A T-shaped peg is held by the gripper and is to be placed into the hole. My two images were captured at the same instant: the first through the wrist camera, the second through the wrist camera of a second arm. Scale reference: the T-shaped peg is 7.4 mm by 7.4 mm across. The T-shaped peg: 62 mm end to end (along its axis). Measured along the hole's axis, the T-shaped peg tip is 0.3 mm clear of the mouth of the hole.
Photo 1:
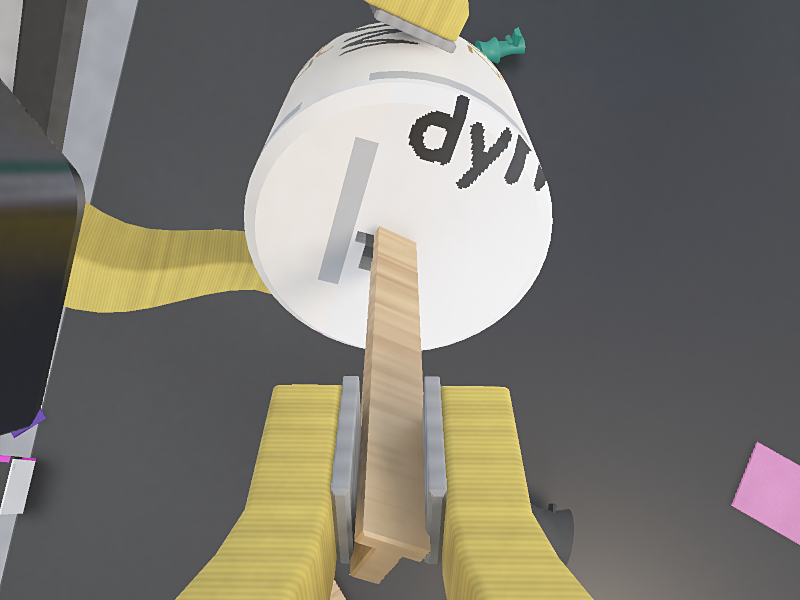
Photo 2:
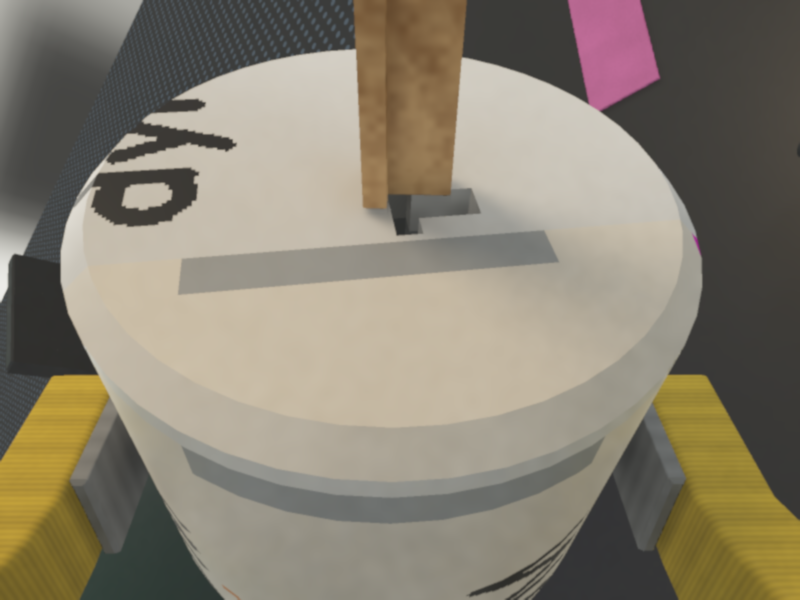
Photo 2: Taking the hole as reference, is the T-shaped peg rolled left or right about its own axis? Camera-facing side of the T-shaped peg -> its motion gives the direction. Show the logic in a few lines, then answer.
Across its tip, its midline runs from (365, 184) to (449, 186)
Matched to the hole, that would run from (366, 188) to (449, 181)
So it's rolled about 11° left
So: left
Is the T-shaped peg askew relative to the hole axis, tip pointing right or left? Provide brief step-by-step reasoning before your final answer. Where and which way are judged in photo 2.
Tip at (407, 185)
10 mm back along its center line: (410, 78)
If it were straight, that would be at (413, 78)
The difference has a component of 3.7 px left
At about 13.05 px/mm, that's 3.7 / 13.05 = 0.3 mm
Its rear end leans asin(0.3 / 10) = 2° that way, so its tip points right
So: right
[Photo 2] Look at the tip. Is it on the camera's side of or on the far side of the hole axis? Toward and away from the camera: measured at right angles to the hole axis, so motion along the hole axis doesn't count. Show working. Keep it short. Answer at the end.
Photo 2: tip at (407, 185), hole at (433, 203)
Photo 1: tip at (388, 249), hole at (372, 253)
Let g be the gap along the axis, d the offset away from photo 2's camera, and s the offset to the right in photo 2
s ≈ -2.3 mm
In photo 2 it looks 1.4 mm out along the axis: 0.79 g + 0.61 d + 0.02 s = 1.4
In photo 1 it looks 2.8 mm across the axis (right is positive): 0.91 d - 0.41 s = 2.8
Solving: g = 0.3 mm, d = 2.0 mm
So: far side
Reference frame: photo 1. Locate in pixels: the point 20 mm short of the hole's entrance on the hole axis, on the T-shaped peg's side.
(367, 321)
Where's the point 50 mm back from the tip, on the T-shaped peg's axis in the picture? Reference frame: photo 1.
(382, 466)
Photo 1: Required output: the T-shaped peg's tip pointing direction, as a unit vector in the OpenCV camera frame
[0.00, -0.57, 0.82]
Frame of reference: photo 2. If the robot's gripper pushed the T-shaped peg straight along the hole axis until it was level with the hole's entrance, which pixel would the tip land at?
(407, 187)
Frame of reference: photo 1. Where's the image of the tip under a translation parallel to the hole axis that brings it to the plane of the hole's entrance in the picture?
(388, 248)
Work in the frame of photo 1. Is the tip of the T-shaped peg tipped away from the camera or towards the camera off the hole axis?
away
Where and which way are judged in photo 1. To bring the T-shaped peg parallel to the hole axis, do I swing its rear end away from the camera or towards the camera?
away
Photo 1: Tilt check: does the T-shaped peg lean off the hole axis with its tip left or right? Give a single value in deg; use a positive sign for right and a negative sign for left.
0
